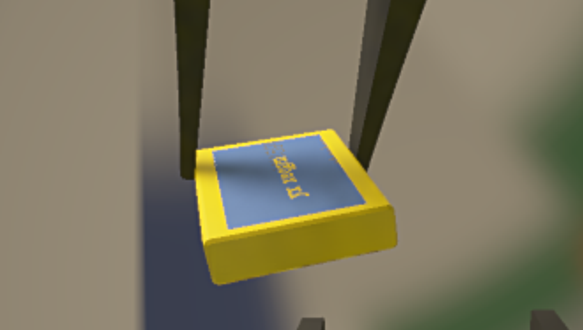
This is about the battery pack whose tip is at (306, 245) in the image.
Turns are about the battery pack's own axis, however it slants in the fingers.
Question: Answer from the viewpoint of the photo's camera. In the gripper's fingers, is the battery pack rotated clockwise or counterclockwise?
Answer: Counterclockwise
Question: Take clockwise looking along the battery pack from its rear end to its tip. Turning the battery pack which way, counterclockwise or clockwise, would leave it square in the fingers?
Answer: Counterclockwise
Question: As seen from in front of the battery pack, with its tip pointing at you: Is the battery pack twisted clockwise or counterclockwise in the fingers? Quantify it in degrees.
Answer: Counterclockwise, 17°
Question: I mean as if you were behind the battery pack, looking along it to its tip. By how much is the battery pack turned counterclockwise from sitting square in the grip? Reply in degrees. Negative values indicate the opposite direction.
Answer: -17
